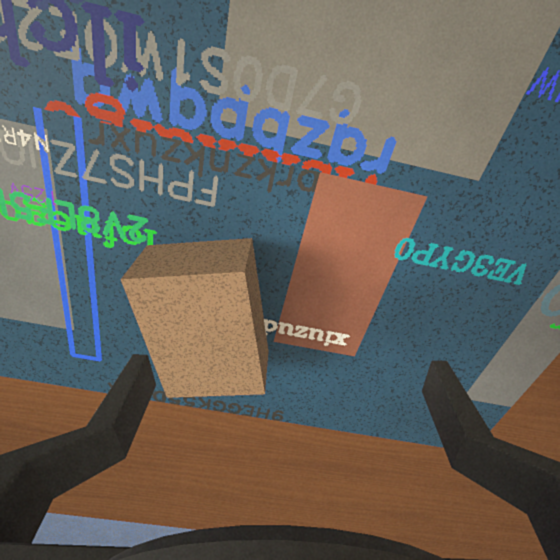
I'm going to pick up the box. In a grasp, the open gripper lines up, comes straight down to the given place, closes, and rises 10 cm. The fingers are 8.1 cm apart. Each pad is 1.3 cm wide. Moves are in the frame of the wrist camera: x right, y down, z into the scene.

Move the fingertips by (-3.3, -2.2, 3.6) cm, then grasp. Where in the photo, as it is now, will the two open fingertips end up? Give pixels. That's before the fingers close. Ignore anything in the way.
(102, 292) and (304, 295)

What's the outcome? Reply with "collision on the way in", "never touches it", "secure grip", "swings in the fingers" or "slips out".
secure grip
